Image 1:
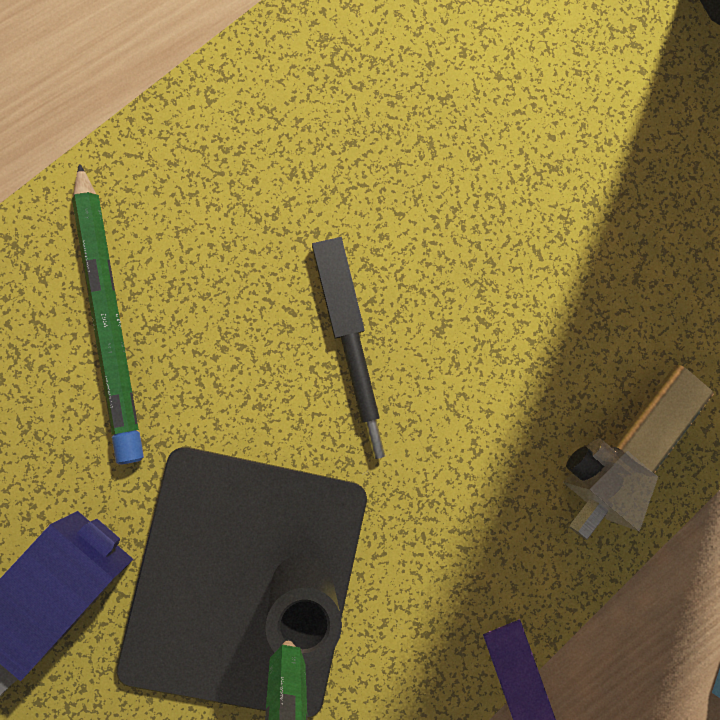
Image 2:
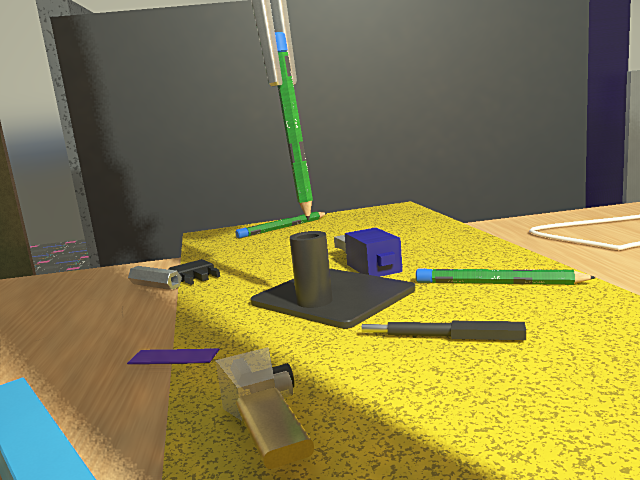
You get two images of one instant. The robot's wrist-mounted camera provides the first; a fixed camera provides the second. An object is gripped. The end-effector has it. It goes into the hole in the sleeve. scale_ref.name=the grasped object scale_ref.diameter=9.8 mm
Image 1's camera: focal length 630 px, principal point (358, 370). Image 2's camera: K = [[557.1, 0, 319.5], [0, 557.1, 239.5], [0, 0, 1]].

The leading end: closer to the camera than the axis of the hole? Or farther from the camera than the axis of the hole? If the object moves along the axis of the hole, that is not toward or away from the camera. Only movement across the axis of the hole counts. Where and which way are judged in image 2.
farther
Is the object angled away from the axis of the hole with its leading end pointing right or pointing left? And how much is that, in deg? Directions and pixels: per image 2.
right, 3.7°
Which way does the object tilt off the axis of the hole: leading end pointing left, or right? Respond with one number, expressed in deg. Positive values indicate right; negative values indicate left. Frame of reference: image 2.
3.7
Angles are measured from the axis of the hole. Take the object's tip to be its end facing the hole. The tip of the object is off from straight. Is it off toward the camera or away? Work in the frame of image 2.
toward
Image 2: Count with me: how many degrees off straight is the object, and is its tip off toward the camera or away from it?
2.1 degrees, toward the camera.
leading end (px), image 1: (288, 641)
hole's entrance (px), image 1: (303, 626)
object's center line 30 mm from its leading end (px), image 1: (286, 696)
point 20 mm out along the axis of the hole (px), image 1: (305, 652)
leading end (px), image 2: (308, 220)
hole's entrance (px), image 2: (307, 235)
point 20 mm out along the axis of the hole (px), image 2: (304, 203)
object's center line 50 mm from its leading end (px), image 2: (294, 140)
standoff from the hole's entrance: 8 mm
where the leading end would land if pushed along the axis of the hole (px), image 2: (309, 233)
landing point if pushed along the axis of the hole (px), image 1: (288, 630)
